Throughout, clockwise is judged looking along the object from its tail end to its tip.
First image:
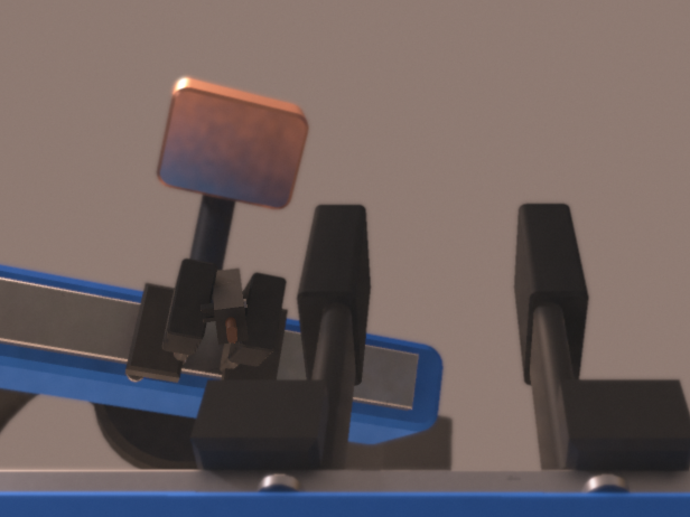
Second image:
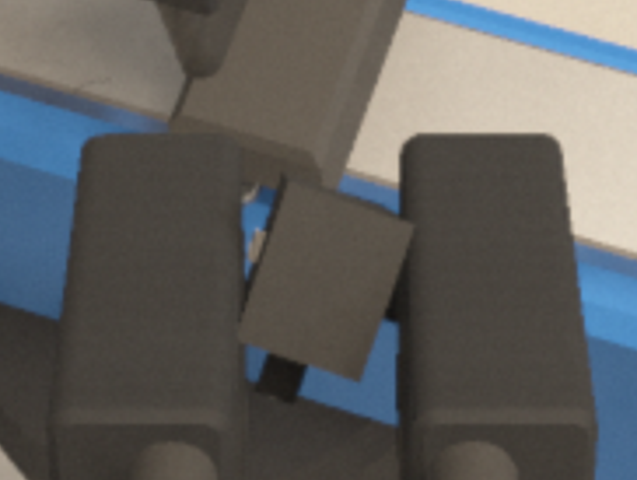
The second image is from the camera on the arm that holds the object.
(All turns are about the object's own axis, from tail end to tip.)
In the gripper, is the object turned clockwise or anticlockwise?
Clockwise
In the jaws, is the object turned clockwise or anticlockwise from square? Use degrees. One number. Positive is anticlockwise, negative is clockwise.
-19
